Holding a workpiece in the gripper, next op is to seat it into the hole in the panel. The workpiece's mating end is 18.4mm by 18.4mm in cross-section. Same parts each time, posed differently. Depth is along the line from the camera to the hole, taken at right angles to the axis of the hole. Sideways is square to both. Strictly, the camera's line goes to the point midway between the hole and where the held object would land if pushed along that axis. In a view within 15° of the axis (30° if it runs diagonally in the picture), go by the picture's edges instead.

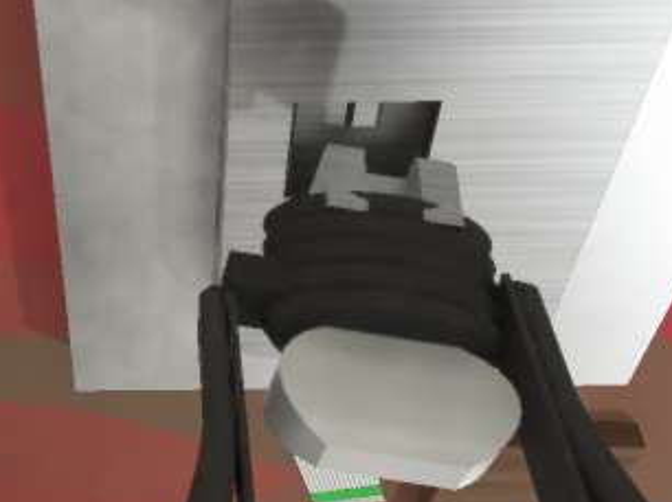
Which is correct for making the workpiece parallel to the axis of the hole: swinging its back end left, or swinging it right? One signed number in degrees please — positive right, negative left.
7
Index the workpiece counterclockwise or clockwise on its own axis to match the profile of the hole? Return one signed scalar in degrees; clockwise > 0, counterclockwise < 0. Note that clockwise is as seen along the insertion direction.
-8
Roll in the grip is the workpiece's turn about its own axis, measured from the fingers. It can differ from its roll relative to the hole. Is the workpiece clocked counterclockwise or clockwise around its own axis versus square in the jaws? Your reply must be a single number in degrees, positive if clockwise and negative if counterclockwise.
8
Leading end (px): (373, 190)

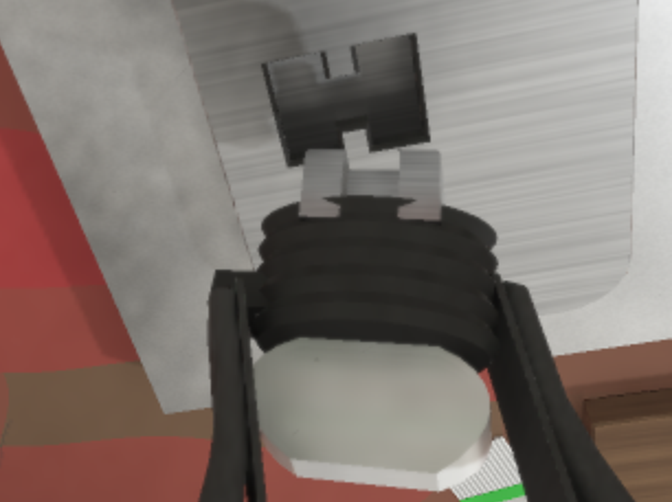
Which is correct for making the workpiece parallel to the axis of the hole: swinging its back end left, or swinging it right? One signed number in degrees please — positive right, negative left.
14
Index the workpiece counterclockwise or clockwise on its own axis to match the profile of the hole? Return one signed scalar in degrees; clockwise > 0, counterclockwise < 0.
-1
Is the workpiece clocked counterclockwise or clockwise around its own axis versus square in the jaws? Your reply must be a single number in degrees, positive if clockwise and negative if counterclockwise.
-14
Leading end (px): (377, 183)

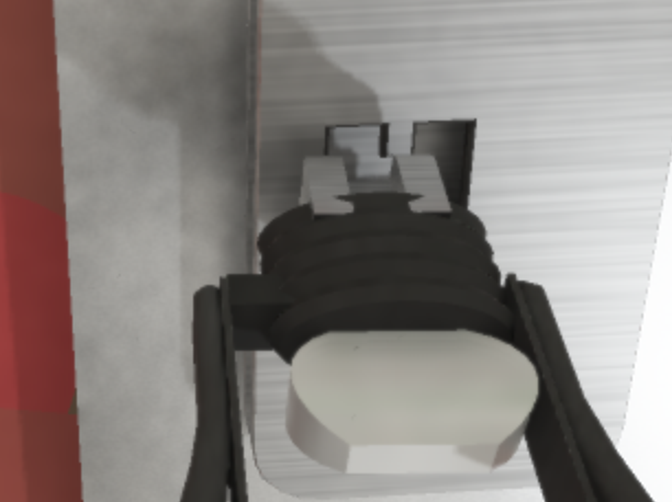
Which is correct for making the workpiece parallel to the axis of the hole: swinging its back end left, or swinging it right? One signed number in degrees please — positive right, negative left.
10
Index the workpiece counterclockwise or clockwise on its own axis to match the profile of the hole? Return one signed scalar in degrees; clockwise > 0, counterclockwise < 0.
0
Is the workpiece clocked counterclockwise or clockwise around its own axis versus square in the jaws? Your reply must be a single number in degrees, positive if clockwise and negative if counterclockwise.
0
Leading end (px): (361, 197)

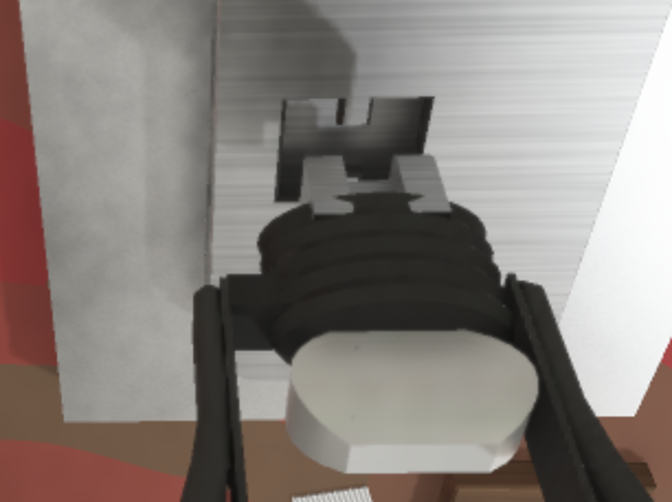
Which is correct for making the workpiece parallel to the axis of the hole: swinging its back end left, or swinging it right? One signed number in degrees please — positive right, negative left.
0
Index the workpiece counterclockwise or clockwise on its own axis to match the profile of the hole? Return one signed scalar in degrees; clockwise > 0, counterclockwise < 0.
0
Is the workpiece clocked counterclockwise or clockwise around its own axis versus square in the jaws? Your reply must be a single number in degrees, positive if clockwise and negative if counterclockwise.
0
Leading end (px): (361, 197)

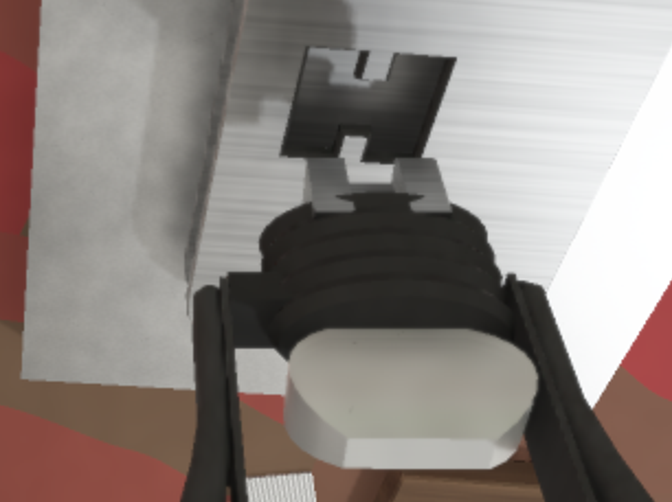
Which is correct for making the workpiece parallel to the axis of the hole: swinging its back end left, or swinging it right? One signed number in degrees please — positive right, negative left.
0
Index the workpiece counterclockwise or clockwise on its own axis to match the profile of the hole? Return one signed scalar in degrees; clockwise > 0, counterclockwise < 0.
7
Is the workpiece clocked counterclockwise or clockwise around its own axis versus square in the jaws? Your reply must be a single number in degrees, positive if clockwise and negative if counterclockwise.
0
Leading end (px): (363, 201)

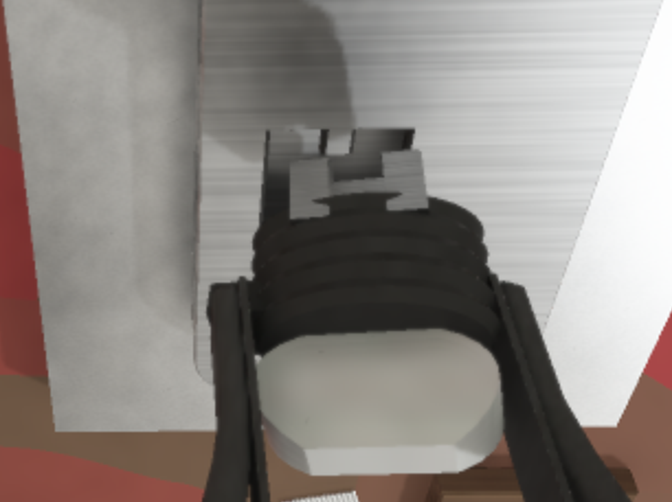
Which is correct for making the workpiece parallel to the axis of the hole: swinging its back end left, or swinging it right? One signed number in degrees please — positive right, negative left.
6
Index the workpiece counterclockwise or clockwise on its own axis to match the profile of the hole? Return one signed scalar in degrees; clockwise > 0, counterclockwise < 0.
13
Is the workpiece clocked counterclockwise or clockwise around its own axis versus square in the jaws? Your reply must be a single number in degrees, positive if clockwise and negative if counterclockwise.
-13
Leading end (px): (362, 196)
